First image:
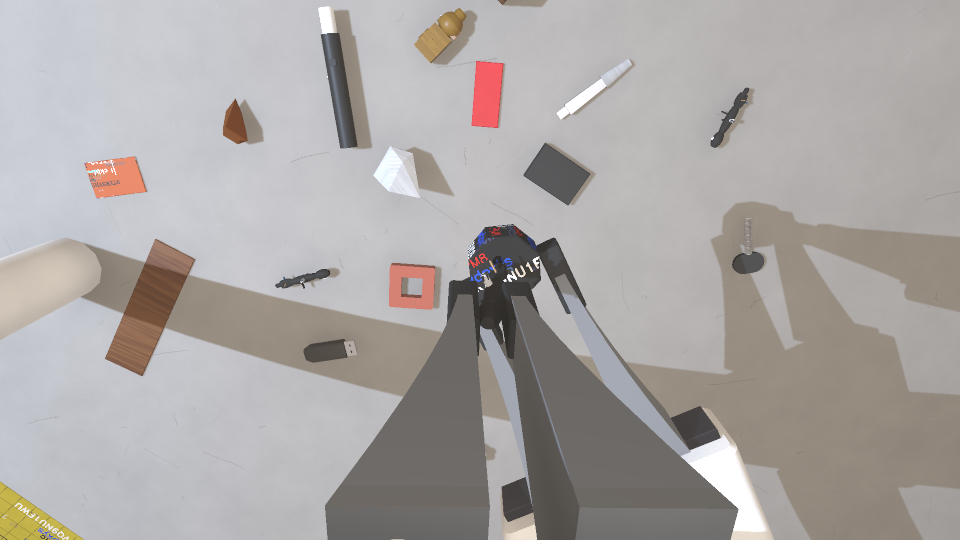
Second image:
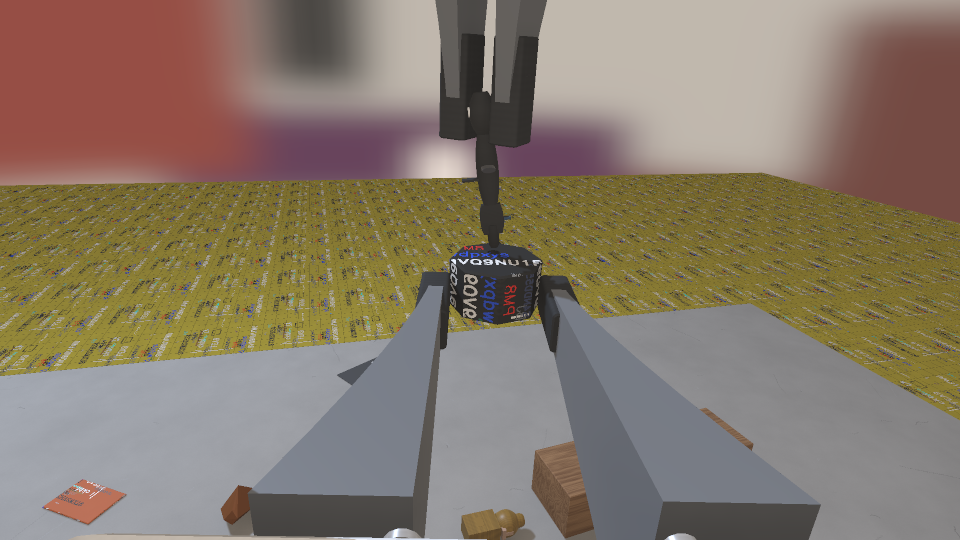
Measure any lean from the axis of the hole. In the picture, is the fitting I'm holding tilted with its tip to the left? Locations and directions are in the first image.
No

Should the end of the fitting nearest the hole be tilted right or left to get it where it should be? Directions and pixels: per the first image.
left

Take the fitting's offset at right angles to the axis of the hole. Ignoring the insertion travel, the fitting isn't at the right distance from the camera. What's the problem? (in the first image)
It's too far from the camera.
